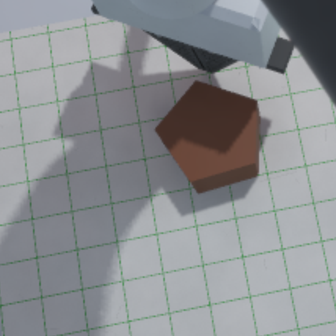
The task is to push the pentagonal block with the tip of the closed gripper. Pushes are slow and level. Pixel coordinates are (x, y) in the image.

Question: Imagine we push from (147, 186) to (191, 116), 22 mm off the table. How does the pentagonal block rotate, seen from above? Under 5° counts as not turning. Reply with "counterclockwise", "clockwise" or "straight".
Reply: clockwise
